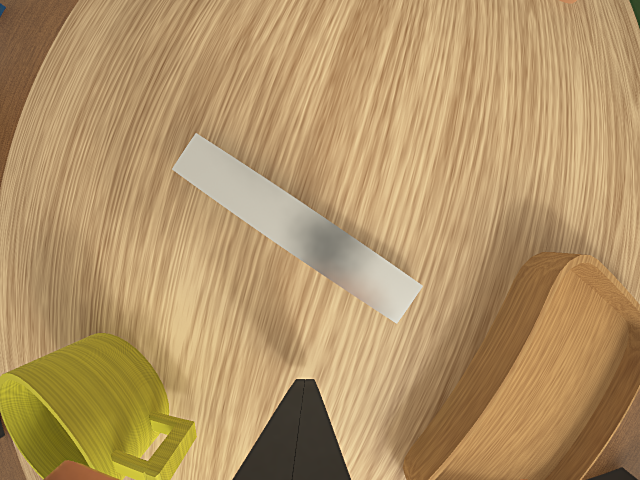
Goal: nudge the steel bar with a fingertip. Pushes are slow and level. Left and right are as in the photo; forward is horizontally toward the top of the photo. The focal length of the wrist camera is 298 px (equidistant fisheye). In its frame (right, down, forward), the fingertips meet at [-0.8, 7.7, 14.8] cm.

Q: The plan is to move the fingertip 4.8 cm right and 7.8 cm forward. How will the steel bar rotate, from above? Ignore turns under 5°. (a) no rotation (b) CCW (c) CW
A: b

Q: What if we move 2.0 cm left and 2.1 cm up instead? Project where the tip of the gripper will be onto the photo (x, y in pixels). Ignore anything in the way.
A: [262, 400]

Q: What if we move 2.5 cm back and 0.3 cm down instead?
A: [306, 416]
